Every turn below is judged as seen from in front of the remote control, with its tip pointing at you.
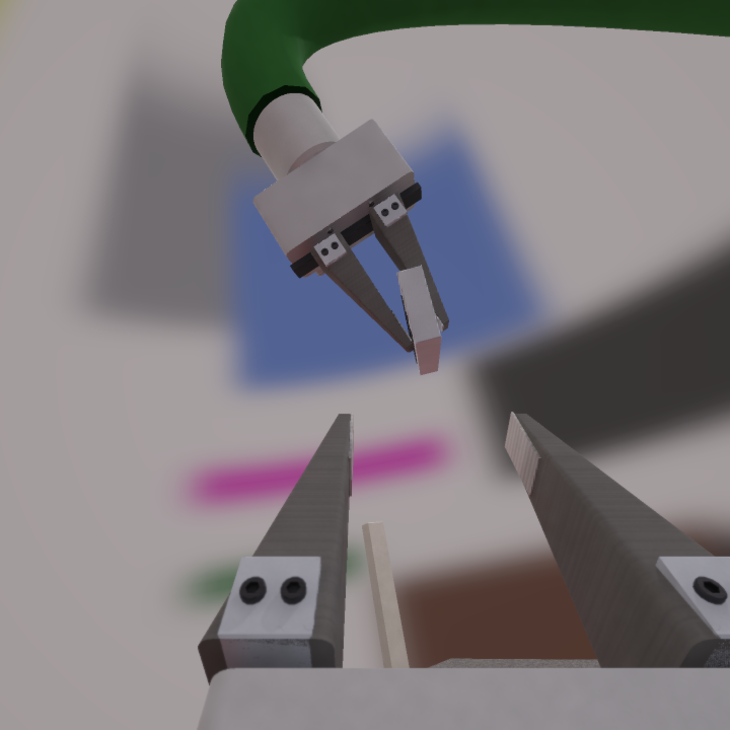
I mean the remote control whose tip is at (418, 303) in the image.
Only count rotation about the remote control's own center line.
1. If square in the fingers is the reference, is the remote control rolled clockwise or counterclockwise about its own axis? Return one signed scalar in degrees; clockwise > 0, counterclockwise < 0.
18
